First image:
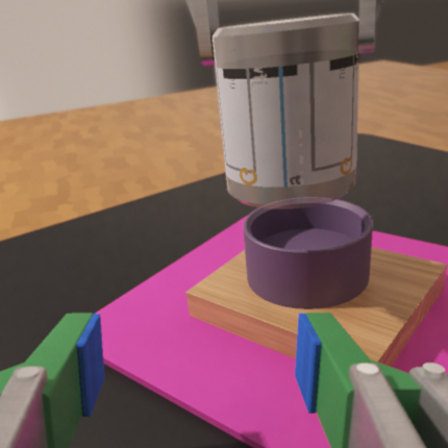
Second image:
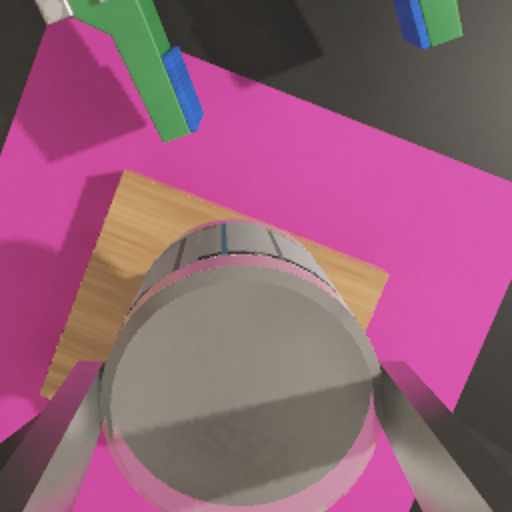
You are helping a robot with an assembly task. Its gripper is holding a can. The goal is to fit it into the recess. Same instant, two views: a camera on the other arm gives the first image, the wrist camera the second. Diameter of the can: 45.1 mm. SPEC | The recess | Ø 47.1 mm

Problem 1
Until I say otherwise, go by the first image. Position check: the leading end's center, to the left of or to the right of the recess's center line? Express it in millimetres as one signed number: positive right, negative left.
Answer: -5.8
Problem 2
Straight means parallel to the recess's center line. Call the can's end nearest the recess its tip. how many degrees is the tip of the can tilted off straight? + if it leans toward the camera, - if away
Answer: +3°
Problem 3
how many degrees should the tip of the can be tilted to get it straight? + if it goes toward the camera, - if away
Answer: -3°
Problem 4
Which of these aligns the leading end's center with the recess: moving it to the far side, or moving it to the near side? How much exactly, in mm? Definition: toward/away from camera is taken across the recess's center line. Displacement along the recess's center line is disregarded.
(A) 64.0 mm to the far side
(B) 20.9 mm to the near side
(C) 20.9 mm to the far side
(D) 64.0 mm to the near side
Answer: C
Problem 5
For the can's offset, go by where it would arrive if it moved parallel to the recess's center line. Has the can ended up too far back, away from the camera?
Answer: No
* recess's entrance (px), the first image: (306, 221)
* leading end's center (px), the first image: (290, 188)
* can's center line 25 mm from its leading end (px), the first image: (288, 116)
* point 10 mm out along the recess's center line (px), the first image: (306, 198)
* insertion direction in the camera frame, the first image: [0.09, 0.86, 0.50]
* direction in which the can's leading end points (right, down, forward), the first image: [0.10, 0.88, 0.46]
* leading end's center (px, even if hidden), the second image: (234, 312)
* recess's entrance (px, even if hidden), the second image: (225, 370)
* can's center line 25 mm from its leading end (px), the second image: (237, 348)
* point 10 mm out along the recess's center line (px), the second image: (225, 383)
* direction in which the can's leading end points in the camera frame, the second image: [0.00, -0.14, 0.99]
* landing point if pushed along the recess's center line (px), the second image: (234, 292)
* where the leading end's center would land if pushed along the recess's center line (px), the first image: (292, 244)
